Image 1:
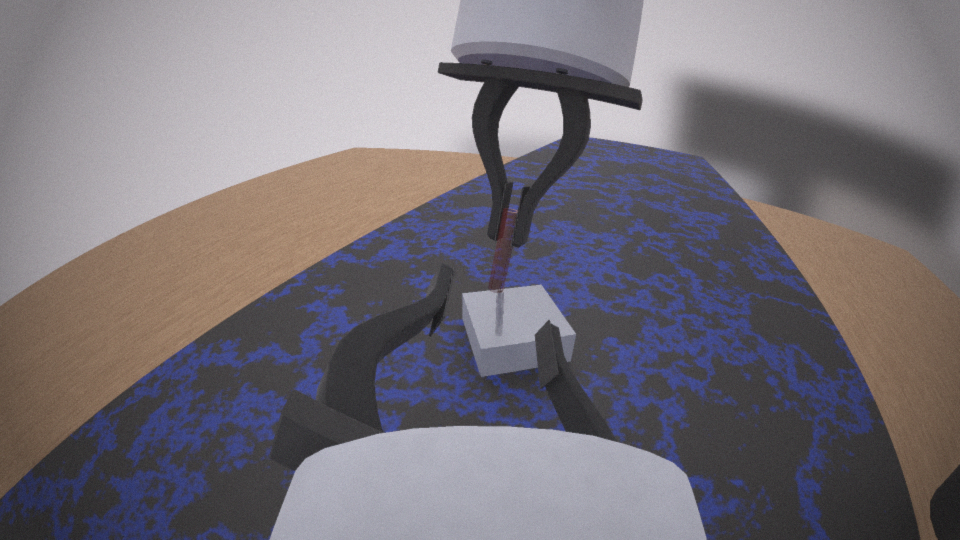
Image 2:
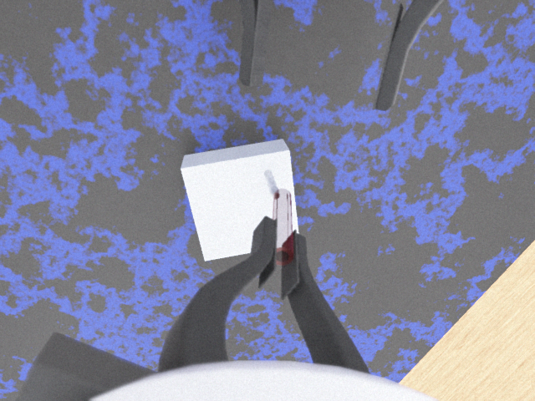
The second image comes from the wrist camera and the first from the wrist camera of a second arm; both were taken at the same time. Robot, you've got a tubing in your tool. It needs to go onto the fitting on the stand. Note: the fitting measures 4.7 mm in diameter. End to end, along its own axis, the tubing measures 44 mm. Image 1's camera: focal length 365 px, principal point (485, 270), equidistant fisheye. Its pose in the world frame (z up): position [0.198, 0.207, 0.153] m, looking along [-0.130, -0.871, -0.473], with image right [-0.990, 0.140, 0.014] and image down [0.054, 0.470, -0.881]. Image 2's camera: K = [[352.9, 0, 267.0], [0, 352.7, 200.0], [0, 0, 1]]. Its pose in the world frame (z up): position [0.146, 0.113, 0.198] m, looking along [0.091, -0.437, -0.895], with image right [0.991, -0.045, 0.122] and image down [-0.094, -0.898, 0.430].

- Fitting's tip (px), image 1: (500, 291)
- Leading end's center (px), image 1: (495, 289)
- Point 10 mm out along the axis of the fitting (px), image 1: (501, 275)
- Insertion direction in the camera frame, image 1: [-0.01, 0.88, 0.47]
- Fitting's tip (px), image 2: (275, 196)
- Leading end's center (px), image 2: (282, 196)
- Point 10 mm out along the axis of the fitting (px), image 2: (279, 205)
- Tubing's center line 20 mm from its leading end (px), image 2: (282, 219)
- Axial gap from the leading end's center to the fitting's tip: 1.5 mm
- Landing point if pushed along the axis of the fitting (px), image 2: (281, 194)
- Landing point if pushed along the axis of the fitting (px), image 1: (495, 292)

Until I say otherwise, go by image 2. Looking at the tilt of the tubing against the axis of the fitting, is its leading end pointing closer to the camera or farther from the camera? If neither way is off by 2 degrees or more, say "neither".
neither
